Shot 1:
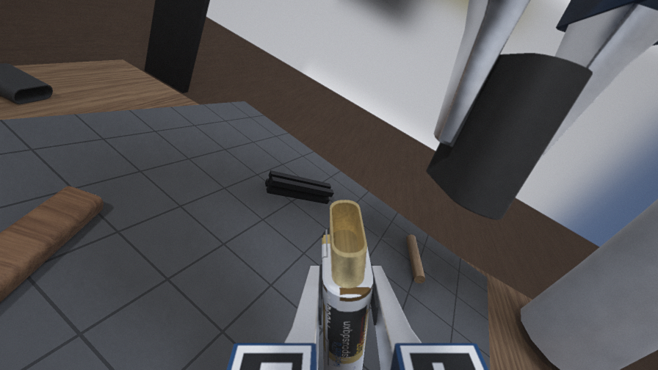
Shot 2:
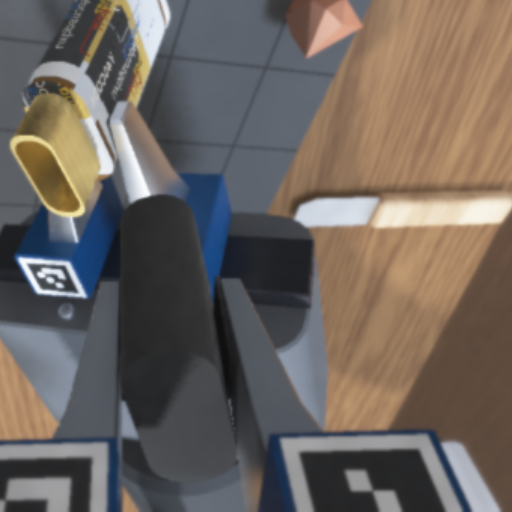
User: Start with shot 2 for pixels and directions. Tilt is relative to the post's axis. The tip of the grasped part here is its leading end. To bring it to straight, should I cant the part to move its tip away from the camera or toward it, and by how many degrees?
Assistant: Tip toward the camera, 19°

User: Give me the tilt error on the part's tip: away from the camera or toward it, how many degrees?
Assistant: Away from the camera, 19°

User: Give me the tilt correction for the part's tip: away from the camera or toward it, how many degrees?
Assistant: Toward the camera, 19°

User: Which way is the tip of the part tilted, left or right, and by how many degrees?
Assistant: Left, 11 degrees

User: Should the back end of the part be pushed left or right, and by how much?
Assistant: Left, 11°

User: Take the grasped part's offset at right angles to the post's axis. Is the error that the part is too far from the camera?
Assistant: No

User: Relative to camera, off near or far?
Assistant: Near

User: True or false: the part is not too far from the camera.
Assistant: True

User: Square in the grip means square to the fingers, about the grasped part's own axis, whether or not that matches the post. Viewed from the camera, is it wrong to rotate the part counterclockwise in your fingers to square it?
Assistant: Yes

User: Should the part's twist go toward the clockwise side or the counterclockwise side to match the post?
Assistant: counterclockwise

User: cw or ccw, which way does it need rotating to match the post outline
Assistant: ccw

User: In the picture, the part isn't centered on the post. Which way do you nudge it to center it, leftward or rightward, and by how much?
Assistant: Leftward, 26.7 mm

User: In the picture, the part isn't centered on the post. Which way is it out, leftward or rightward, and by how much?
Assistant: Rightward, 26.7 mm

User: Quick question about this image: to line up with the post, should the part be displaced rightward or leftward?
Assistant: It should be displaced leftward.
